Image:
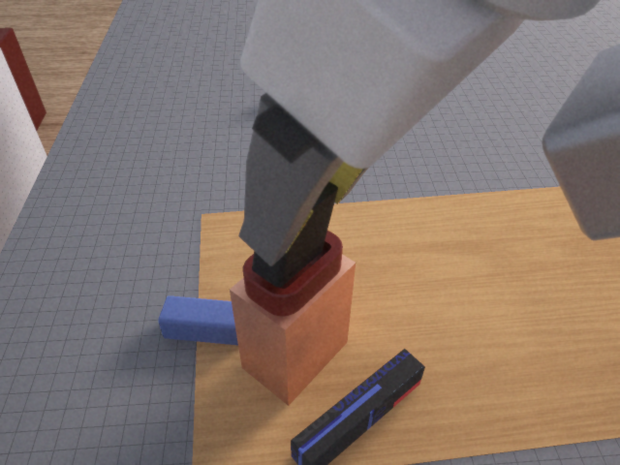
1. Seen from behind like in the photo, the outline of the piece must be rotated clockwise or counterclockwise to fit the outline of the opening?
clockwise
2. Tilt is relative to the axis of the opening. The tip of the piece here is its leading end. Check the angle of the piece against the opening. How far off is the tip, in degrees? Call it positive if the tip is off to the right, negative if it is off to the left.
-9°
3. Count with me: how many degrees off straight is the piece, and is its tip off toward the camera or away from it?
3 degrees, toward the camera.
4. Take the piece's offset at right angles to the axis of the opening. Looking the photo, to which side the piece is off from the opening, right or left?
Left
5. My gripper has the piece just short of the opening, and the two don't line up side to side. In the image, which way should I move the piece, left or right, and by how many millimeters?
Right, 3.7 mm
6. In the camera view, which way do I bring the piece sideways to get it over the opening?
To the right
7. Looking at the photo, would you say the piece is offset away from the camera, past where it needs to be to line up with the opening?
No
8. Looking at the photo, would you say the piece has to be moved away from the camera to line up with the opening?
Yes
